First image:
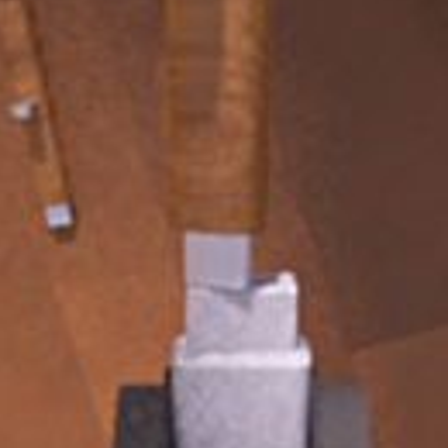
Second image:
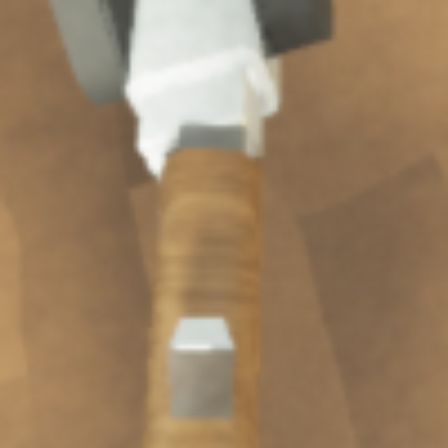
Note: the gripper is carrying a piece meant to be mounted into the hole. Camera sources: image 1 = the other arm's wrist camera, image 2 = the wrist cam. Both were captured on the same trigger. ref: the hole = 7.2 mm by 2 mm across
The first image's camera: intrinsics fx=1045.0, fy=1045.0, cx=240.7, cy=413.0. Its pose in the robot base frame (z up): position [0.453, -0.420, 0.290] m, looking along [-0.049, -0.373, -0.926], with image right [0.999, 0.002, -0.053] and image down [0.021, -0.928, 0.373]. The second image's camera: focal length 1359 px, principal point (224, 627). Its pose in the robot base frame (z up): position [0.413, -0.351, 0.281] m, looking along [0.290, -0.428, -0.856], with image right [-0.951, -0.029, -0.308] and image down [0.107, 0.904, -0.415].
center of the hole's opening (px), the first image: (241, 280)
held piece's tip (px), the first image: (217, 285)
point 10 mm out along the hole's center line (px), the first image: (241, 177)
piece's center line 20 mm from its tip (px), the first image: (218, 64)
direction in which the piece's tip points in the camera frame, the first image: [-0.01, 0.94, 0.34]
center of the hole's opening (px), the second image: (199, 152)
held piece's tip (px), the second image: (213, 130)
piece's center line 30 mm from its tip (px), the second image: (202, 407)
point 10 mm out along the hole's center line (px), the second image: (194, 233)
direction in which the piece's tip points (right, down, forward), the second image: [0.03, -0.92, 0.39]
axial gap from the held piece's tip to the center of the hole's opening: 0.2 mm
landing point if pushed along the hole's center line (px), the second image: (213, 128)
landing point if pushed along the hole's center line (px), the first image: (217, 287)

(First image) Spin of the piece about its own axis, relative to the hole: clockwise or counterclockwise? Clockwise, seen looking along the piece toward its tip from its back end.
clockwise

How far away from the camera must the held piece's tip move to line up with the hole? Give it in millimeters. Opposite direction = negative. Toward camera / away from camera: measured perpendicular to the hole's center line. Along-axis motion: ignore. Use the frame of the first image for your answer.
2.3

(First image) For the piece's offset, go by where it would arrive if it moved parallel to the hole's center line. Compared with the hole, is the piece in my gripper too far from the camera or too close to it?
It's too close to the camera.

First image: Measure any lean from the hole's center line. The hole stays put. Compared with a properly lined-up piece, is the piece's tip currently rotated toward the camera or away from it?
The tip is rotated 4° toward the camera.

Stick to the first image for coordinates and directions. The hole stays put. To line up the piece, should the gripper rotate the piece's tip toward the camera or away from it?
Rotate the tip 4° away from the camera.

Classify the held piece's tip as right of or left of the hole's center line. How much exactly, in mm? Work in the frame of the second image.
right, 1.1 mm
